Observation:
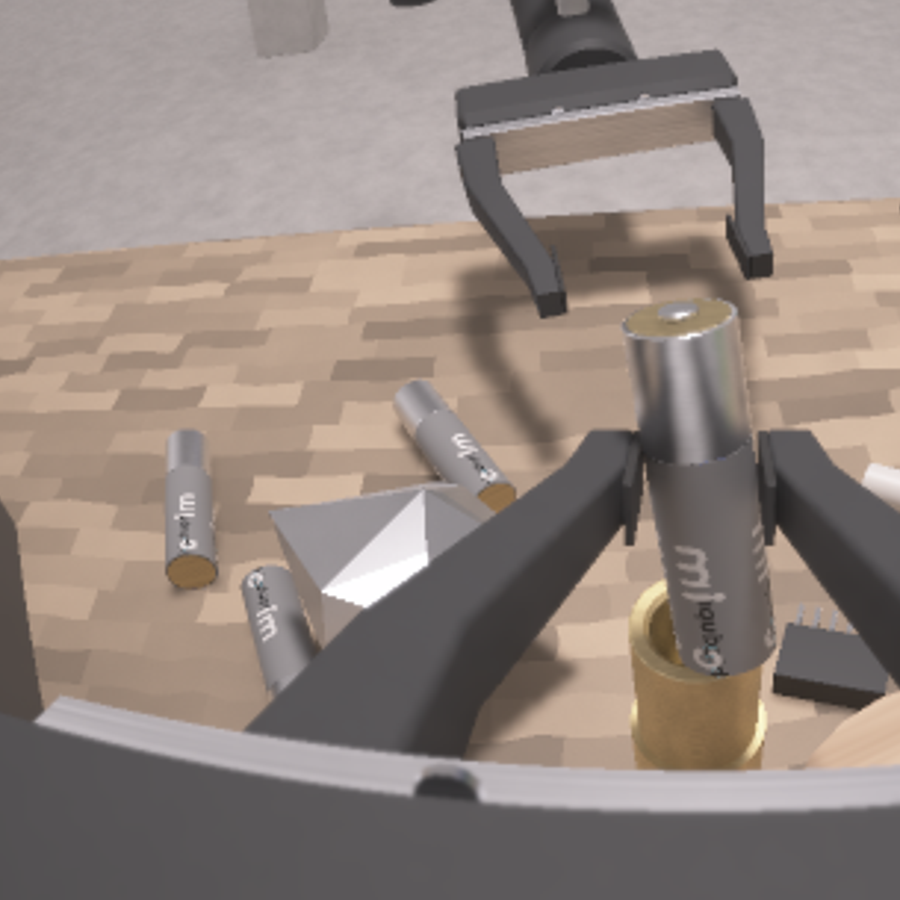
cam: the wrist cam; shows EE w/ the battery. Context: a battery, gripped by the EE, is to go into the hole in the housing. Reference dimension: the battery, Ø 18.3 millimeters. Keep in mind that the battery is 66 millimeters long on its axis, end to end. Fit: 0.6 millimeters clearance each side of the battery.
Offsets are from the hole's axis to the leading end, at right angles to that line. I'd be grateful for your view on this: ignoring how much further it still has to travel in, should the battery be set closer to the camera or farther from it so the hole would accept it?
farther
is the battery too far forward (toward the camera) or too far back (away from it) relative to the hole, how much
too far forward, 13.3 mm
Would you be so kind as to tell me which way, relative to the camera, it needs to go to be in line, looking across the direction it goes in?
Away from the camera
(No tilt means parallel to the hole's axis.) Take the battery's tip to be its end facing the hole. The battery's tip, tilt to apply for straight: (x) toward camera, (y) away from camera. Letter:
y
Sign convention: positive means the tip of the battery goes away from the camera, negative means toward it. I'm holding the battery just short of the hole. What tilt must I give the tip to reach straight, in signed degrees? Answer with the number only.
17
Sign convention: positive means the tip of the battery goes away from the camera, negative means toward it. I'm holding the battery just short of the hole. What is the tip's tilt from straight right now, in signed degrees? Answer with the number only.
-17
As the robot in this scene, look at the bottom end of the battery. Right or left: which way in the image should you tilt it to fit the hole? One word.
left
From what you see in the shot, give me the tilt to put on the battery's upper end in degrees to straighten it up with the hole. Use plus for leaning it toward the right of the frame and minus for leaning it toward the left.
7°
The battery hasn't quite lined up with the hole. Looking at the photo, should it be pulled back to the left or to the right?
It should be pulled back to the left.
